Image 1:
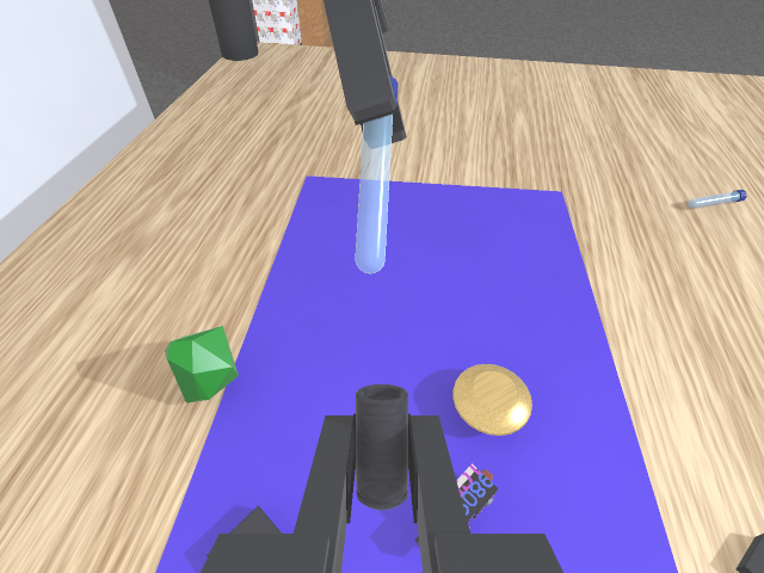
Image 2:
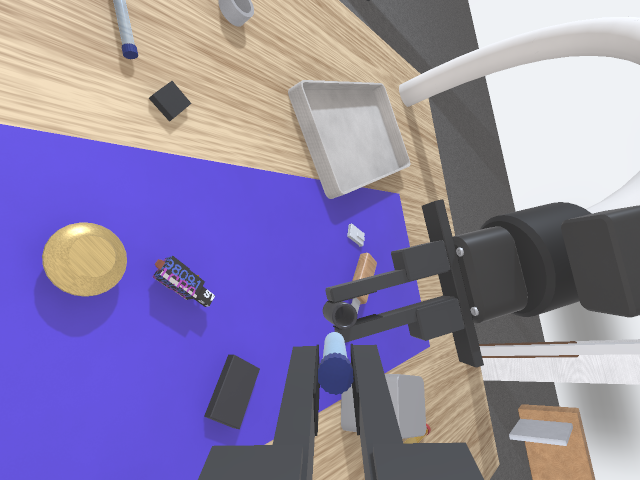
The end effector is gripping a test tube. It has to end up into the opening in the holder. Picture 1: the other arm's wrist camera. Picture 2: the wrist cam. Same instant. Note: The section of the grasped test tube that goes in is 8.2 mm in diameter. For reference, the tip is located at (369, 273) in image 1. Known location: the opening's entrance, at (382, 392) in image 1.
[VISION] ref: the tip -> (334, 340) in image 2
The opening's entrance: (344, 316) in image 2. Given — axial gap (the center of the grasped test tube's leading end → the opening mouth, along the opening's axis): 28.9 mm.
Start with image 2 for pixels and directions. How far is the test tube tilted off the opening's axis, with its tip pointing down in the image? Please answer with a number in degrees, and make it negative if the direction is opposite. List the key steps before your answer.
Tip at (334, 340)
50 mm back along its center line: (335, 371)
If it were straight, that would be at (370, 372)
The difference has a component of 1.3 px up in the image
At about 3.54 px/mm, that's 1.3 / 3.54 = 0.4 mm
Its tail end leans asin(0.4 / 50) = 0° that way
=> 0
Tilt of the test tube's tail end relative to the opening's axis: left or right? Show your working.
Tip at (334, 340)
50 mm back along its center line: (335, 371)
If it were straight, that would be at (370, 372)
The difference has a component of 34.4 px left
At about 3.35 px/mm, that's 34.4 / 3.35 = 10.3 mm
Its tail end leans asin(10.3 / 50) = 12° that way, so its tip points right
=> left
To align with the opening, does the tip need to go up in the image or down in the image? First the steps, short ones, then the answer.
Tip at (334, 340), opening at (344, 316)
Gap along the axis ≈ 28.9 mm
Pushed straight in, it lands at (322, 329)
Its miss has a component of 12.6 px down in the image
Scale that way ≈ 2.02 px/mm
Offset = 12.6 / 2.02 = 6.2 mm
=> up
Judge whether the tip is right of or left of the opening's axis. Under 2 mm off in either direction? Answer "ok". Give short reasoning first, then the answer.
Tip at (334, 340), opening at (344, 316)
Gap along the axis ≈ 28.9 mm
Pushed straight in, it lands at (322, 329)
Its miss has a component of 22.7 px left
Scale that way ≈ 1.95 px/mm
Offset = 22.7 / 1.95 = 11.6 mm
=> left
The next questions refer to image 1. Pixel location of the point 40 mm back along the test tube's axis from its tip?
(377, 131)
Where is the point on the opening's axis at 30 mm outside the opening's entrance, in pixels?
(382, 272)
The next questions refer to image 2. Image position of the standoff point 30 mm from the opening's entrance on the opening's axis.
(361, 324)
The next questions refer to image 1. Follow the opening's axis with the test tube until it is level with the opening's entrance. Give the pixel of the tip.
(369, 376)
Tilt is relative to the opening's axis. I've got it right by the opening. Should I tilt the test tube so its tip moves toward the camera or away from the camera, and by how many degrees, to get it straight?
Tip away from the camera, 11°
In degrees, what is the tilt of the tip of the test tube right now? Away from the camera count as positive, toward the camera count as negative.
-11°
